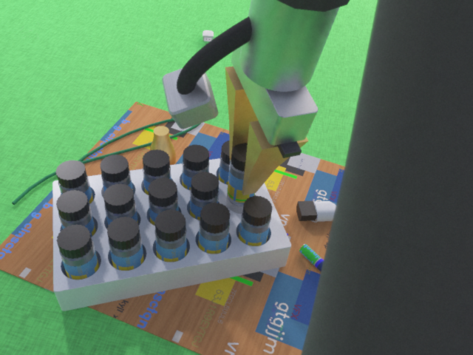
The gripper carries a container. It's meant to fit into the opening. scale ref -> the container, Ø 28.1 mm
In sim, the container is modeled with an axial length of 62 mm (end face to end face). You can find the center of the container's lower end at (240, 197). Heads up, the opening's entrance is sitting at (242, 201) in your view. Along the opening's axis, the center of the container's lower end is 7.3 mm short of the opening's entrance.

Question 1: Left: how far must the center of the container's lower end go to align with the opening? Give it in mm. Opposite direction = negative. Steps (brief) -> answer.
Lower end at (240, 197), opening at (242, 201)
Gap along the axis ≈ 7.3 mm
Pushed straight in, it lands at (239, 201)
Its miss has a component of 2.2 px left
Scale that way ≈ 0.97 px/mm
Offset = 2.2 / 0.97 = 2.3 mm
Answer: -2.3
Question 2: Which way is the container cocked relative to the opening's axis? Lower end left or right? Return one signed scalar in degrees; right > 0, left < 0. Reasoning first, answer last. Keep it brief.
Lower end at (240, 197)
50 mm back along its center line: (244, 161)
If it were straight, that would be at (244, 161)
The difference has a component of 0.0 px left
At about 1.06 px/mm, that's 0.0 / 1.06 = 0.0 mm
Its top leans asin(0.0 / 50) = 0° that way
Answer: 0
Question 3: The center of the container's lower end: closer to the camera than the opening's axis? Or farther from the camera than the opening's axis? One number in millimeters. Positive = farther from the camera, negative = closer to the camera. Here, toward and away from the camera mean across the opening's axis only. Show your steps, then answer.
Lower end at (240, 197), opening at (242, 201)
Gap along the axis ≈ 7.3 mm
Pushed straight in, it lands at (239, 201)
Its miss has a component of 0.8 px closer to the camera
Scale that way ≈ 0.73 px/mm
Offset = 0.8 / 0.73 = 1.1 mm
Answer: -1.1
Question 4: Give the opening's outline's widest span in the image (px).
33
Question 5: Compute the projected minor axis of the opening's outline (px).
25
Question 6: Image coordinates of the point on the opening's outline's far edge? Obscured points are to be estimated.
(243, 189)
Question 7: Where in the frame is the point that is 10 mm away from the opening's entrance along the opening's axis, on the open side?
(242, 194)
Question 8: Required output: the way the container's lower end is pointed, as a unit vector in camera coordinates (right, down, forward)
[-0.08, 0.70, 0.71]
